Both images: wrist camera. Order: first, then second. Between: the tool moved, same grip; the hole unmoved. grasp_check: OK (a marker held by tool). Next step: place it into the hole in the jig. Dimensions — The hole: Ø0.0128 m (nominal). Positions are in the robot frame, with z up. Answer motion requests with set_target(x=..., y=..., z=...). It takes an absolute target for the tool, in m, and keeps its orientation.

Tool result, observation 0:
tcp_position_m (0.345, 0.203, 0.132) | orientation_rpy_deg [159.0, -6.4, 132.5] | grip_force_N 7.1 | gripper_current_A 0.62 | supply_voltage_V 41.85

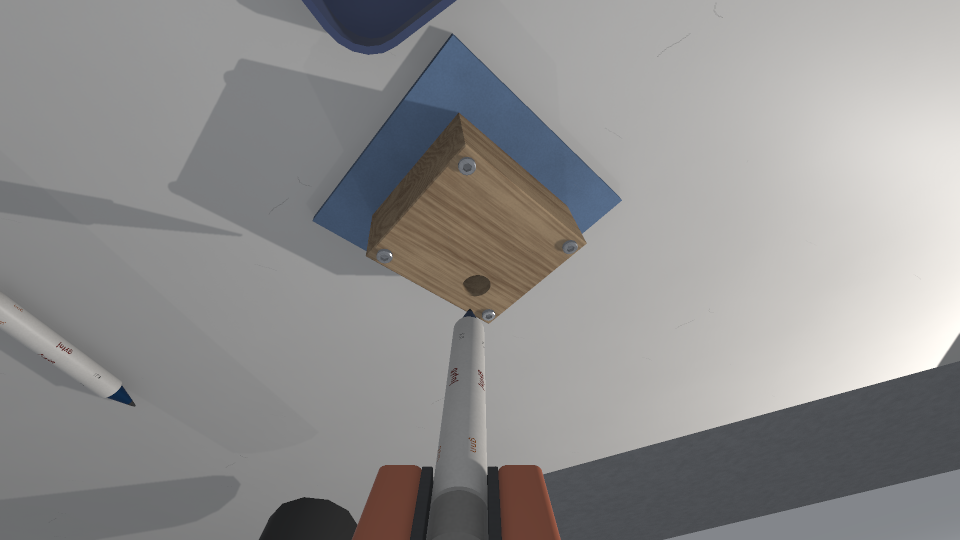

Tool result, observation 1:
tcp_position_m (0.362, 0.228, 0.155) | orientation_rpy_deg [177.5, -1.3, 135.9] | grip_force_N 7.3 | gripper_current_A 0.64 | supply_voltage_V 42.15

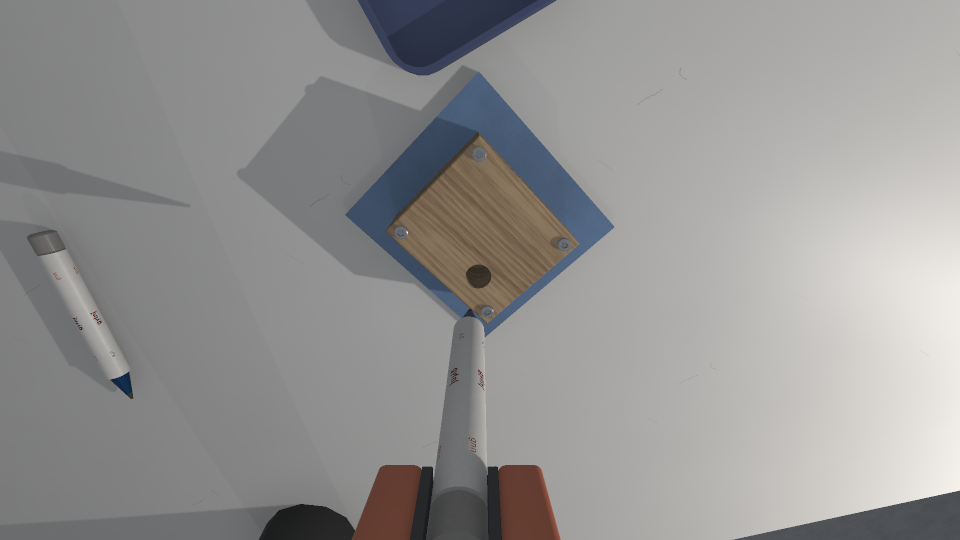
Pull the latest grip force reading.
7.3 N
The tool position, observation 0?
(0.345, 0.203, 0.132)
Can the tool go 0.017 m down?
set_target(x=0.362, y=0.228, z=0.138)
